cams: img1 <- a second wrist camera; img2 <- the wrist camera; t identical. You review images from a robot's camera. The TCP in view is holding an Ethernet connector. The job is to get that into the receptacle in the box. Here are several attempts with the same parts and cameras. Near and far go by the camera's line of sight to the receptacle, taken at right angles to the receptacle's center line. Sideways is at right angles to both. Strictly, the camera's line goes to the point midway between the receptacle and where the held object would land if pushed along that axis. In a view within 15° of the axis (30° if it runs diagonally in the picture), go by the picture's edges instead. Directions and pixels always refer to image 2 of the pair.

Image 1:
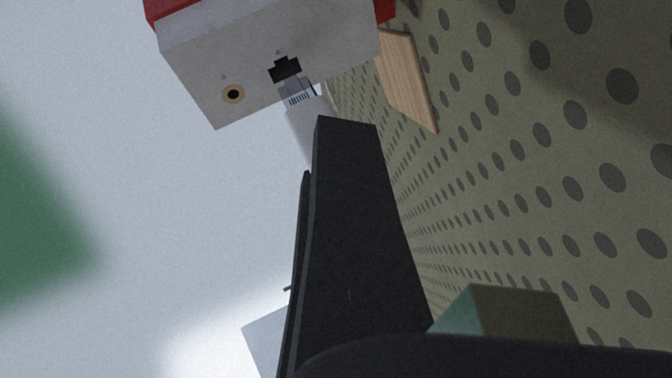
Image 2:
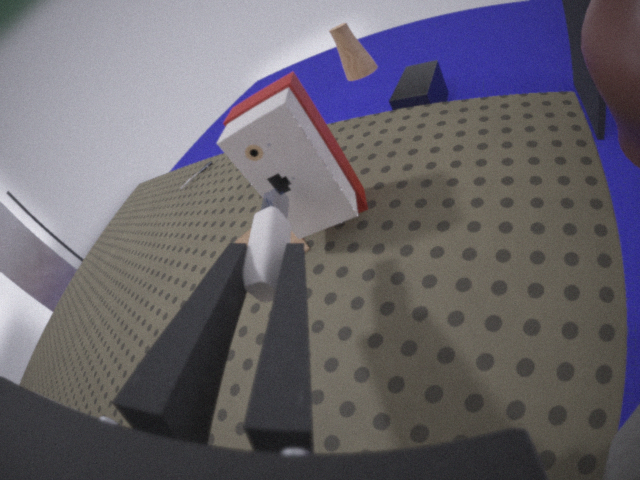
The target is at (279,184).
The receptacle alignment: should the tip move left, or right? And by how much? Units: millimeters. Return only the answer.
0.0 mm
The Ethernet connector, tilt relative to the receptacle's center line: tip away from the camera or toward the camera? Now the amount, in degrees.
0°
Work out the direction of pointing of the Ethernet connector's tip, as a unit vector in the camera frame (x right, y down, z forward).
[-0.01, -0.72, 0.69]

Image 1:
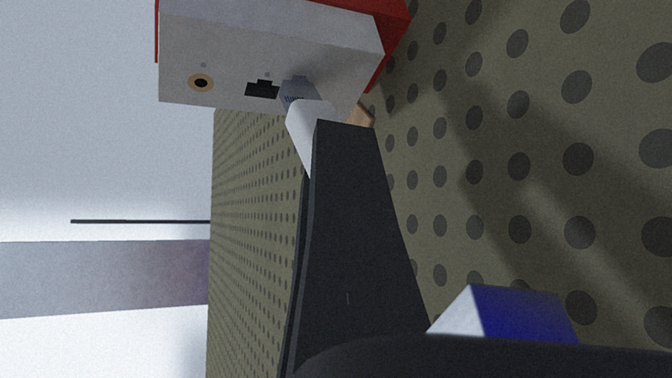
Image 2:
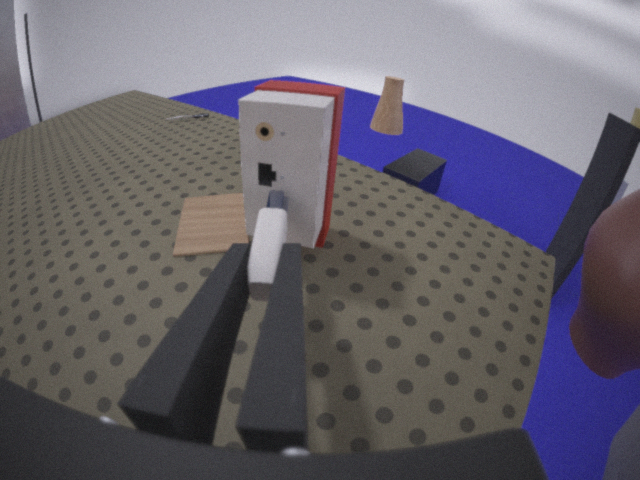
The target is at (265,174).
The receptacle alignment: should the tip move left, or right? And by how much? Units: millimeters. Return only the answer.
left, 11.6 mm
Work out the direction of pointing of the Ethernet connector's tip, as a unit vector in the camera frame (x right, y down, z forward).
[-0.01, -0.71, 0.70]

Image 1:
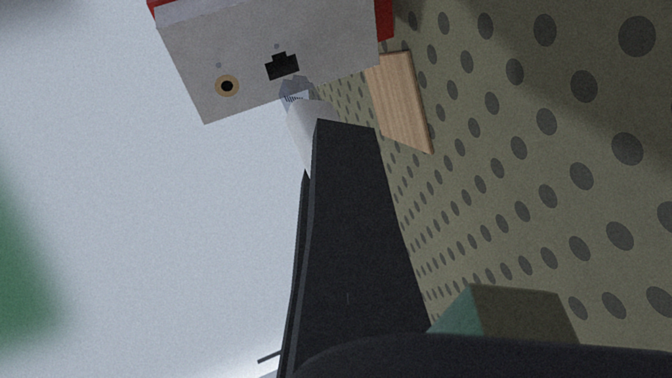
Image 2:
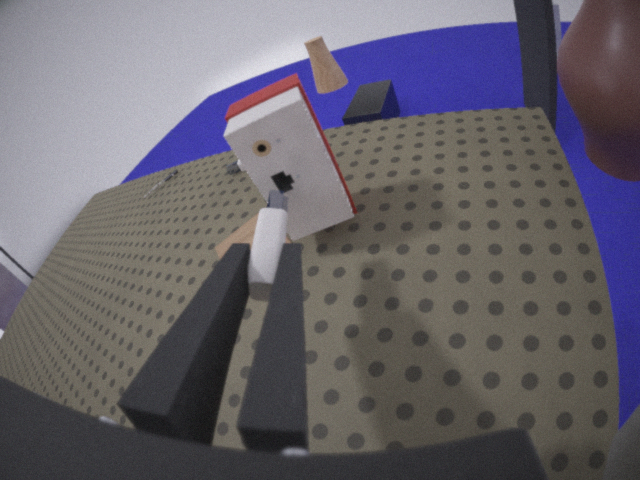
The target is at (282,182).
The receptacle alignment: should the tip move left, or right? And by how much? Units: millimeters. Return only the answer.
right, 3.0 mm
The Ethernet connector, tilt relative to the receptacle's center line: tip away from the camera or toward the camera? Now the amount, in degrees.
toward, 3°
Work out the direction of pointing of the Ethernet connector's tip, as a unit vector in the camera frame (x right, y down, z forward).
[-0.01, -0.71, 0.70]

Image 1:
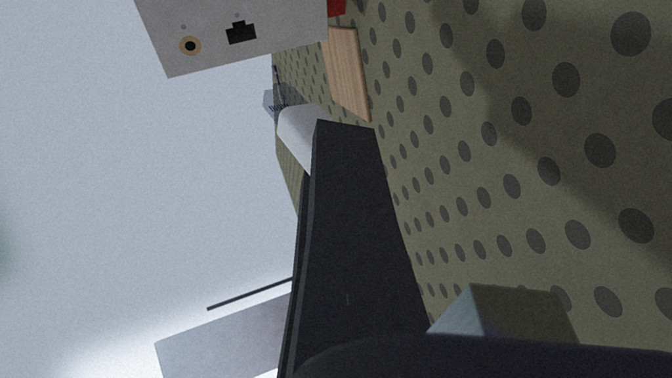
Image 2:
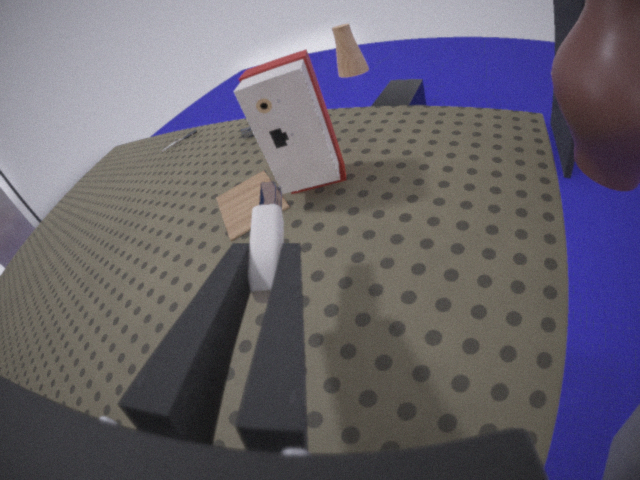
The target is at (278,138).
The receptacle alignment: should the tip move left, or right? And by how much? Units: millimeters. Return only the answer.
left, 1.6 mm
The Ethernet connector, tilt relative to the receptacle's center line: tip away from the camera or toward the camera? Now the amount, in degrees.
toward, 9°
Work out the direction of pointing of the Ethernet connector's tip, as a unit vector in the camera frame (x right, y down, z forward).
[-0.07, -0.83, 0.56]

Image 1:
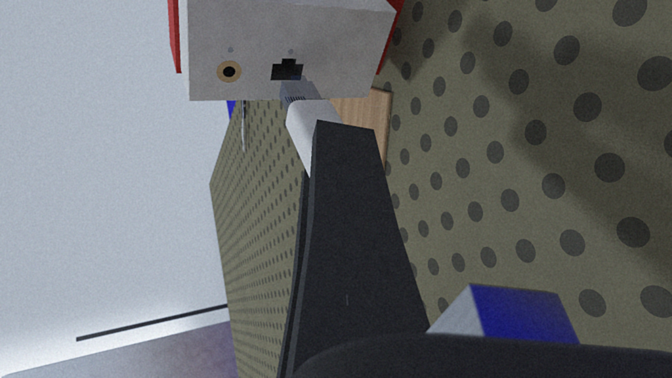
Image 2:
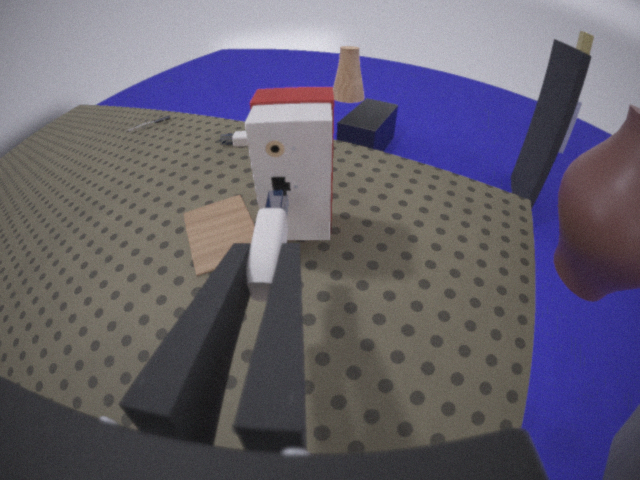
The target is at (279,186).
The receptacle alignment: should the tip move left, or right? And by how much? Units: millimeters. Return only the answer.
0.0 mm
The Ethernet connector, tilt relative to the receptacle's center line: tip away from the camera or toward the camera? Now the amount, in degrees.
0°
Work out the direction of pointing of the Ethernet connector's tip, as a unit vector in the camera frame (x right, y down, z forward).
[-0.01, -0.71, 0.70]
